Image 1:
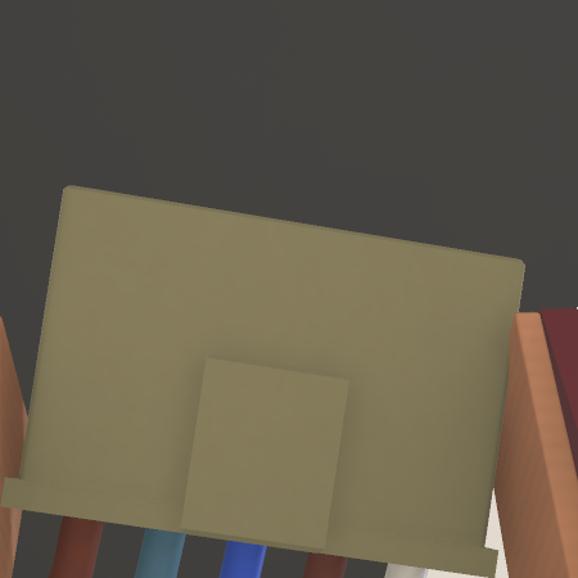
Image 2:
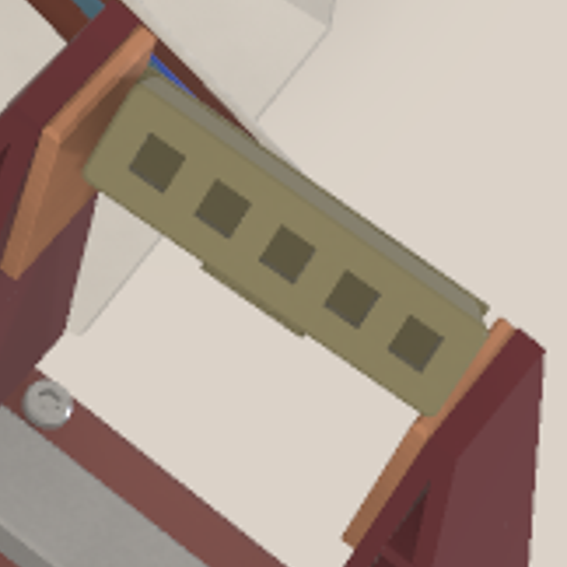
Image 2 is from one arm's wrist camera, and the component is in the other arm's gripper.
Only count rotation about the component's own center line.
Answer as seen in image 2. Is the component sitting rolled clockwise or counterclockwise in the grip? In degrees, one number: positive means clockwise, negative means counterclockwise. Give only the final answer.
-3.3
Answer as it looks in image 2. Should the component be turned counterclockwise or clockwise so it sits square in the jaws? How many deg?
clockwise, 3.3°
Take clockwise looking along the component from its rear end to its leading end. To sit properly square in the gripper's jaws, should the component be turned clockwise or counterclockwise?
counterclockwise
